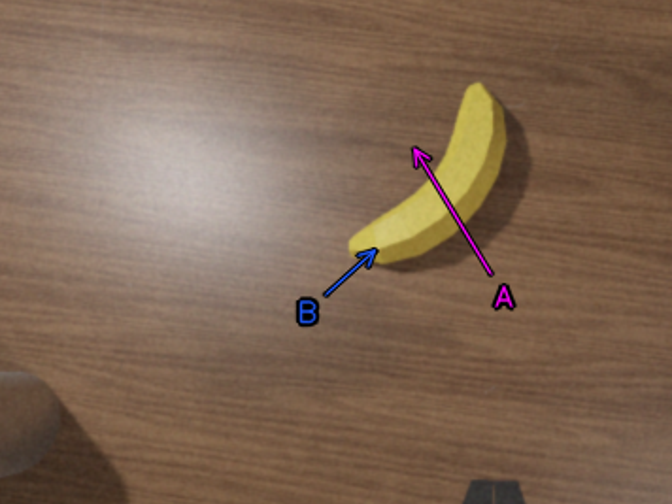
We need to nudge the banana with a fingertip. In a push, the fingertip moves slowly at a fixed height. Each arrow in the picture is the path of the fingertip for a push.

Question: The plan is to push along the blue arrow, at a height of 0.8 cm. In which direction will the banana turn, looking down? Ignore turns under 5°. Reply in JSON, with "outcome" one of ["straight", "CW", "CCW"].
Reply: {"outcome": "straight"}
